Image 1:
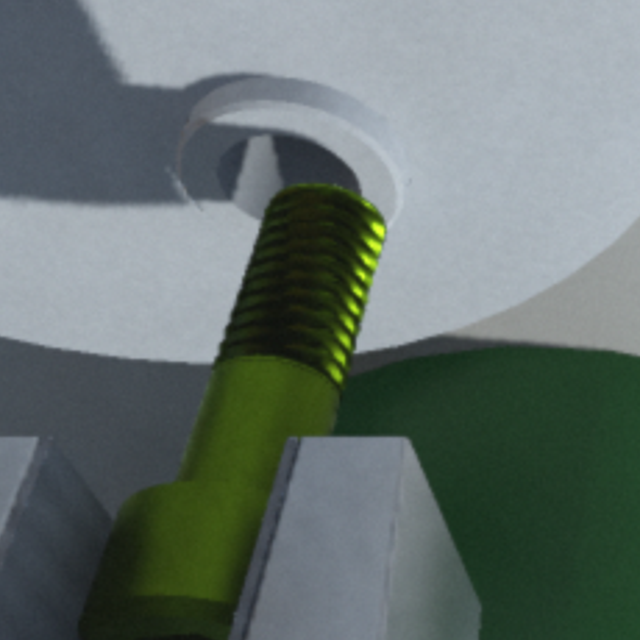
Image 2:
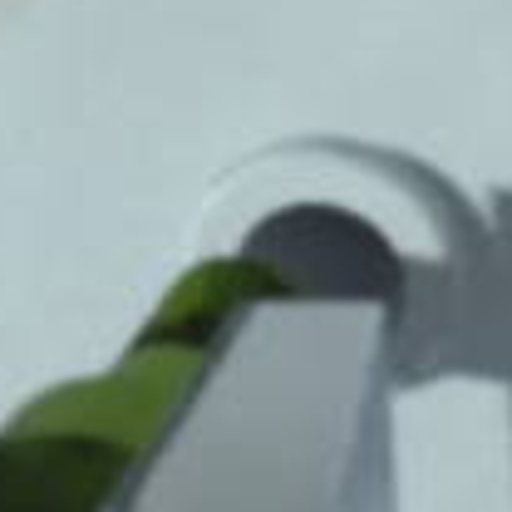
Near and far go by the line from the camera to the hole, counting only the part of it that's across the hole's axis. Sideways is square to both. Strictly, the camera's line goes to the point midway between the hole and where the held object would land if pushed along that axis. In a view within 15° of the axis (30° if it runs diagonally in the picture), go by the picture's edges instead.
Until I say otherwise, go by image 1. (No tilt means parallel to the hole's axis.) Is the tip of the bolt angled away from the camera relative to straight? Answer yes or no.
no
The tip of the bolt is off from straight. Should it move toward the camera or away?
away
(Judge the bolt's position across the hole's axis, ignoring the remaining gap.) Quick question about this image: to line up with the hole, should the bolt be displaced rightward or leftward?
It should be displaced leftward.
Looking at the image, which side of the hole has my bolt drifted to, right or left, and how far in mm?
Right, 3.0 mm
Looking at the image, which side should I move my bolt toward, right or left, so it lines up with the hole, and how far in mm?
Left, 3.0 mm
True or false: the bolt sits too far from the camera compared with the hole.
False
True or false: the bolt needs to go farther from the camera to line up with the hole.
True
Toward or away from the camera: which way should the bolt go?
Away from the camera
